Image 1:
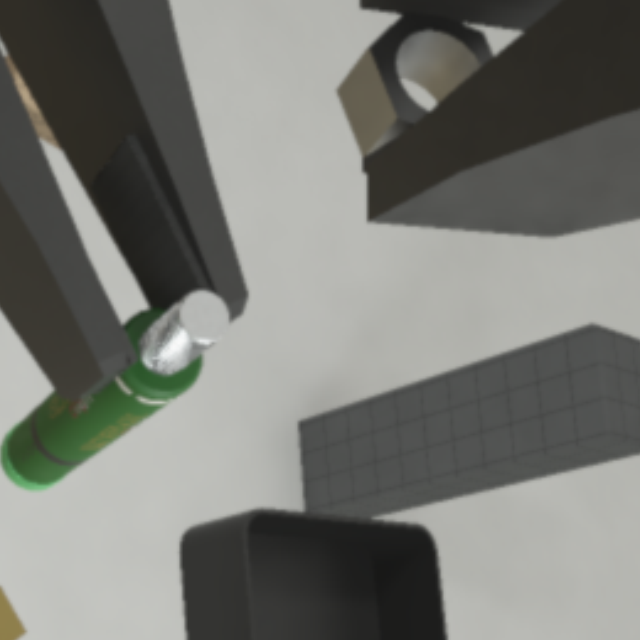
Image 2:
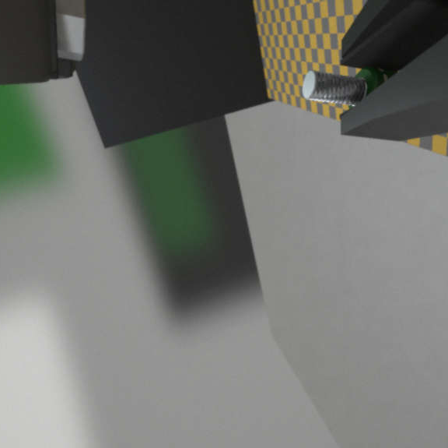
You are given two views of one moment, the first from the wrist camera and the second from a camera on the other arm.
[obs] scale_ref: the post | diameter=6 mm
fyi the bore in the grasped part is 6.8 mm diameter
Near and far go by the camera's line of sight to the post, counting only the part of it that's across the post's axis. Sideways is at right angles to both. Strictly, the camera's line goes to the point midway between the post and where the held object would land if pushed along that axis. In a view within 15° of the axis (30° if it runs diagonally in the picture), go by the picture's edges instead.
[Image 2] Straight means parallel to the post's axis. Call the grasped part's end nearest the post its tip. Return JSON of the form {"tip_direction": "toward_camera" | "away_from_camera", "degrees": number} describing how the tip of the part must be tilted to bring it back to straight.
{"tip_direction": "toward_camera", "degrees": 8}
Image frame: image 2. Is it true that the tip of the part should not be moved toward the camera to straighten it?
No
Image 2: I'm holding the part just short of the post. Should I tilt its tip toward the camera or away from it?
Toward the camera.
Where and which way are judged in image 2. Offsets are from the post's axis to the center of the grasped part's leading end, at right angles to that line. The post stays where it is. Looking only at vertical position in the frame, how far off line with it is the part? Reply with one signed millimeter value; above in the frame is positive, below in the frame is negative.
+3 mm
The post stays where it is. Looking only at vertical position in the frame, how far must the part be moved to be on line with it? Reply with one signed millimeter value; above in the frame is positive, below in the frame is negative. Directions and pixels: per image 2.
-3 mm
